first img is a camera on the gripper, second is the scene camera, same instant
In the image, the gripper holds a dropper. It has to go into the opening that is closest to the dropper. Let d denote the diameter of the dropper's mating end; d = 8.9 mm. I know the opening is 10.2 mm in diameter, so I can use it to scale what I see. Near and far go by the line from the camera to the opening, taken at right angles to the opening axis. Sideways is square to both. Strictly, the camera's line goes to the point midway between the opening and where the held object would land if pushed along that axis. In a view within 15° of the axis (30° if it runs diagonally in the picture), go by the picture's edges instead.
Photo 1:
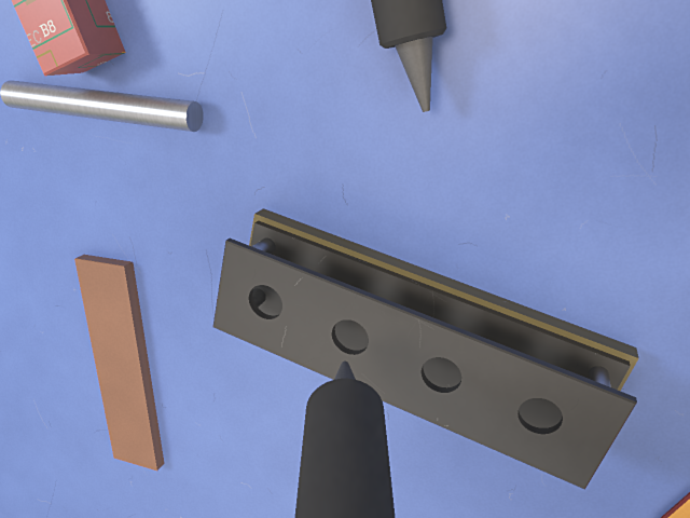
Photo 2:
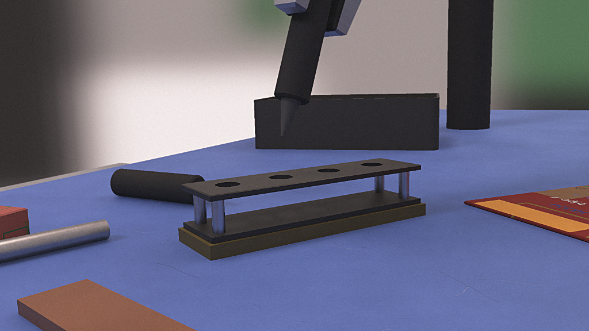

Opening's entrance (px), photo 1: (349, 337)
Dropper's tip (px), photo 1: (344, 364)
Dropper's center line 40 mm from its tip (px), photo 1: (344, 500)
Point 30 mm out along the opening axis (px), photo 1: (302, 403)
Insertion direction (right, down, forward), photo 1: [0.35, -0.35, 0.87]
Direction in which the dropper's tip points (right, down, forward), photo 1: [0.00, -0.38, 0.93]
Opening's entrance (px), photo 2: (280, 177)
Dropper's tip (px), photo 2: (282, 136)
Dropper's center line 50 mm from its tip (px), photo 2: (308, 25)
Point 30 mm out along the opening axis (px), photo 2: (278, 106)
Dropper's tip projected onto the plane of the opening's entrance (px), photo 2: (283, 174)
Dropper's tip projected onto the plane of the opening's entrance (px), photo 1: (367, 330)
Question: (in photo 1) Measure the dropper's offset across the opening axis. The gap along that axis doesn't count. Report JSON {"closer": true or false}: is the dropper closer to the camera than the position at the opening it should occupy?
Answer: {"closer": true}
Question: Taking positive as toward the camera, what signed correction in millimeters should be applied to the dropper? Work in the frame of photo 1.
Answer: -5 mm
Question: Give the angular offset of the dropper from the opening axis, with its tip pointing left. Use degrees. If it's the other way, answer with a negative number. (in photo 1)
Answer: 18
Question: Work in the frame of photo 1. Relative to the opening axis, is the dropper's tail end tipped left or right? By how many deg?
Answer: Right, 18 degrees
